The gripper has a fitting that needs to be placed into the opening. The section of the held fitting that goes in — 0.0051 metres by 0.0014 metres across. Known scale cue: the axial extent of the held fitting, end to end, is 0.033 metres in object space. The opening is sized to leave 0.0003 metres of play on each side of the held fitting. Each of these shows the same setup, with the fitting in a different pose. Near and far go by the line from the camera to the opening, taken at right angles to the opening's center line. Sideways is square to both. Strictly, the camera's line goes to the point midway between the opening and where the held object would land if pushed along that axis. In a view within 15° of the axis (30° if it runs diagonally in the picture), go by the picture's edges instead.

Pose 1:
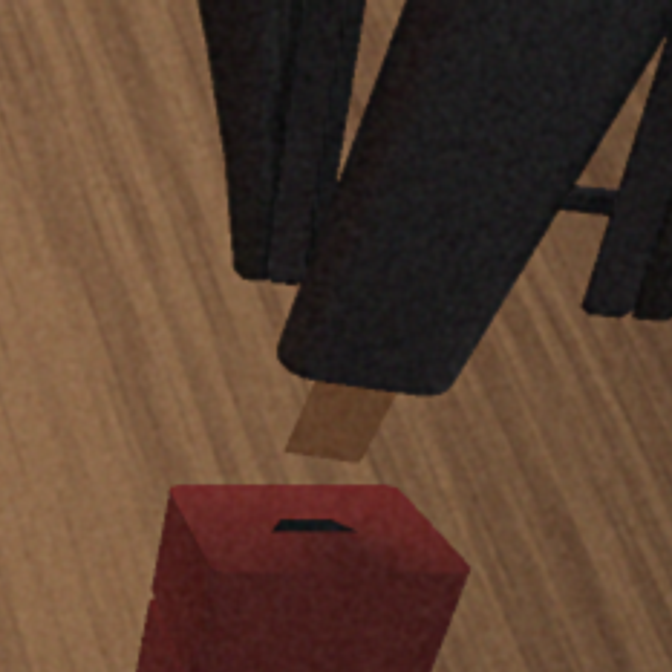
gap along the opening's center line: 5 mm

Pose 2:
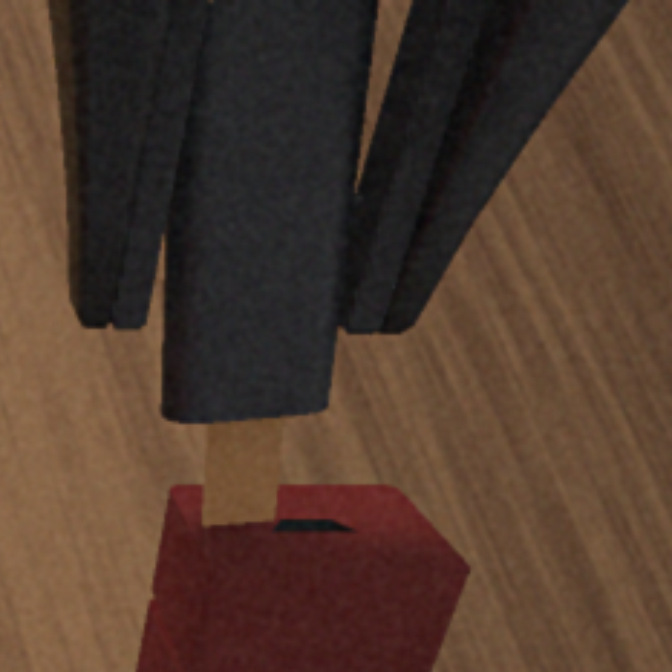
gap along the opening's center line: 1 mm

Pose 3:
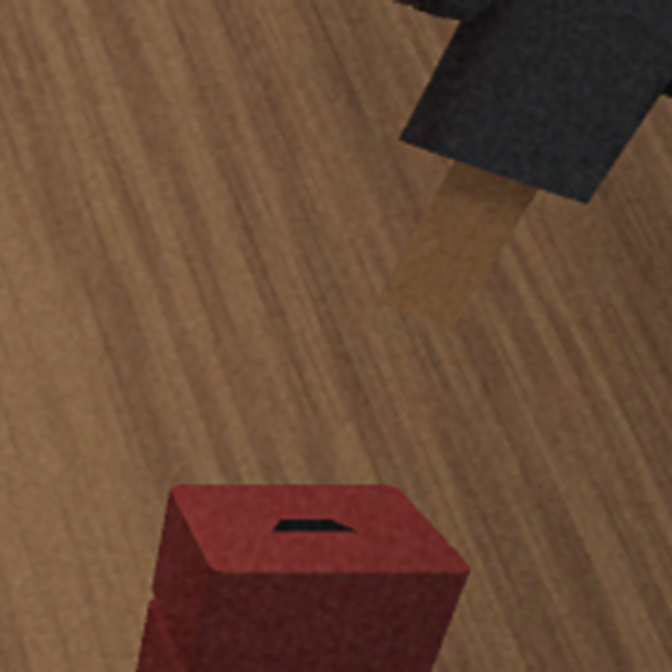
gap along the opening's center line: 17 mm

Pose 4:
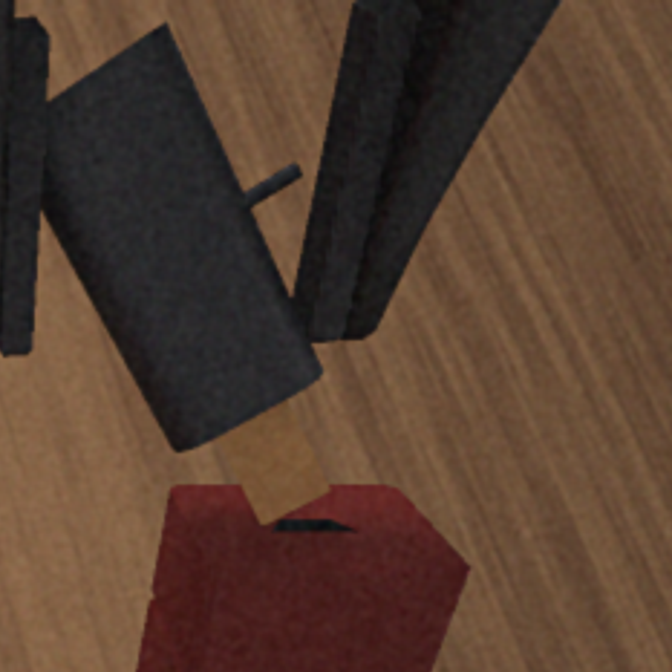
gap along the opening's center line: 1 mm

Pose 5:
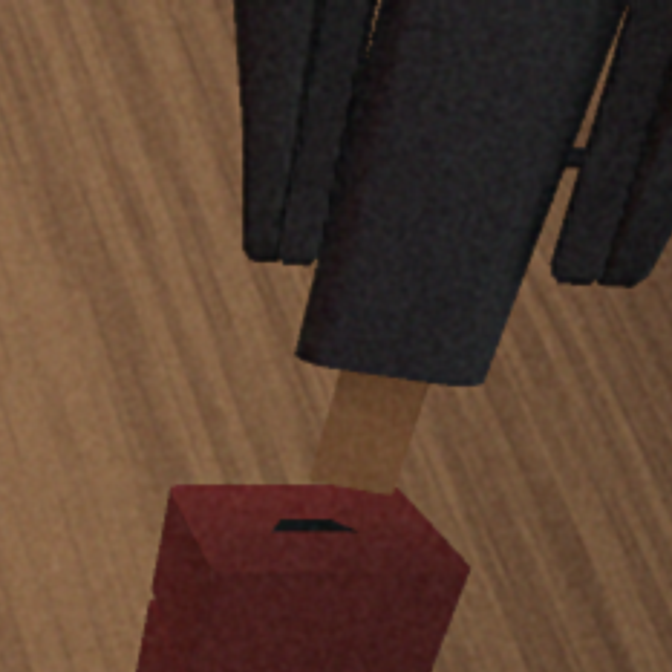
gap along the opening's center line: 5 mm

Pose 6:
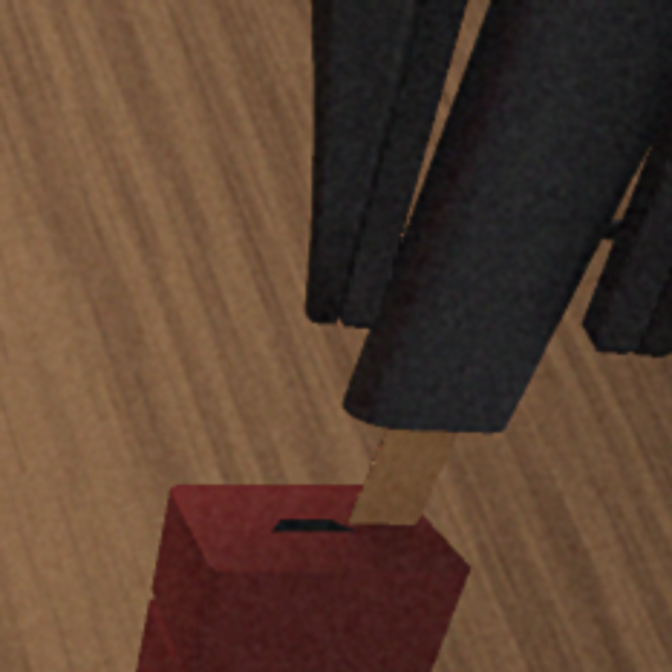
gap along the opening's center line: 1 mm

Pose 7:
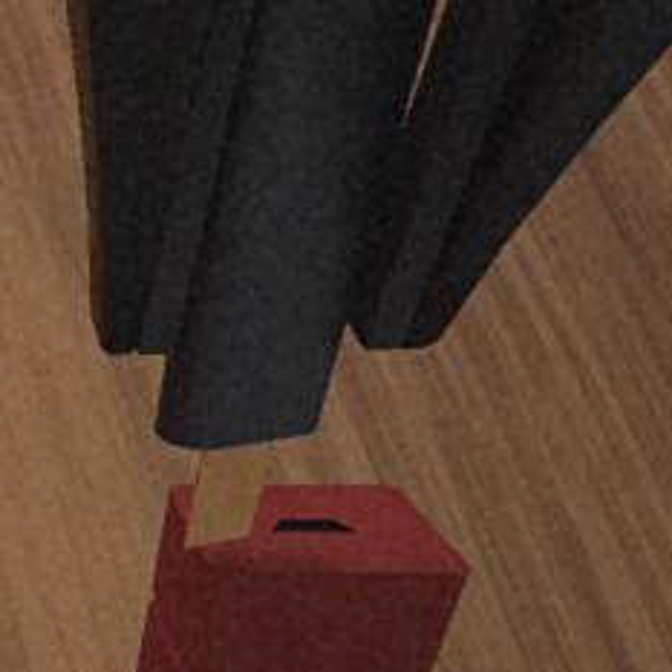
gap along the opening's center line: 1 mm
